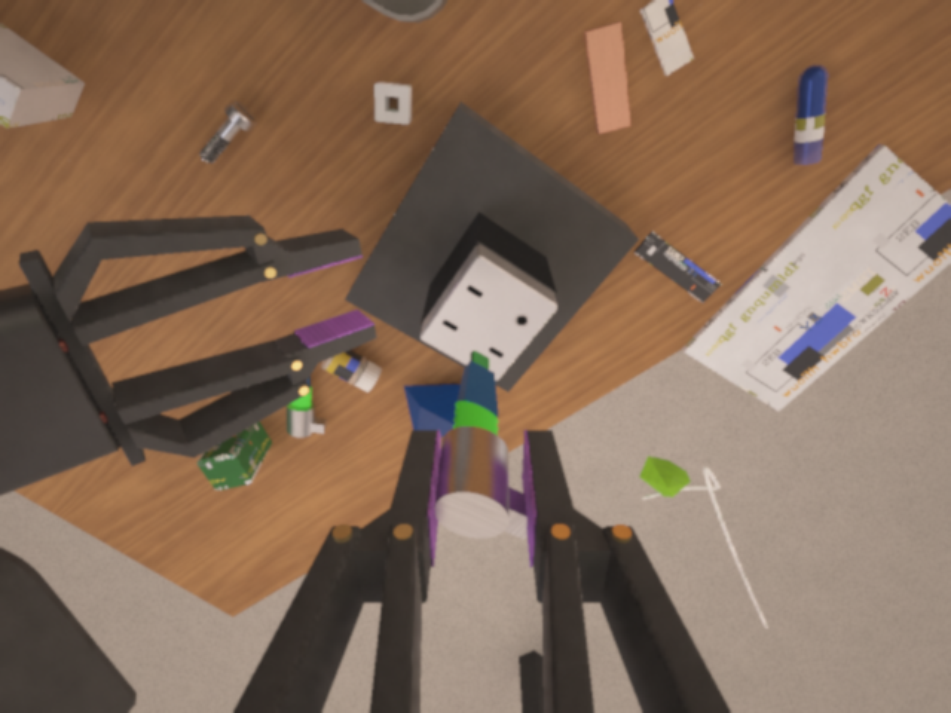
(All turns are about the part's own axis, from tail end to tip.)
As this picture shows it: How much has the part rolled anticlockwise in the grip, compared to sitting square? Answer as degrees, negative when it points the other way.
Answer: -31.7

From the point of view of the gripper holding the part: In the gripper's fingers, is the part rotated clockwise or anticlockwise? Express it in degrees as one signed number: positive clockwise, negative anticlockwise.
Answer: 31.7

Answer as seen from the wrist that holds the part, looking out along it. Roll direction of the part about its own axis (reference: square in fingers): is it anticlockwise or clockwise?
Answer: Clockwise
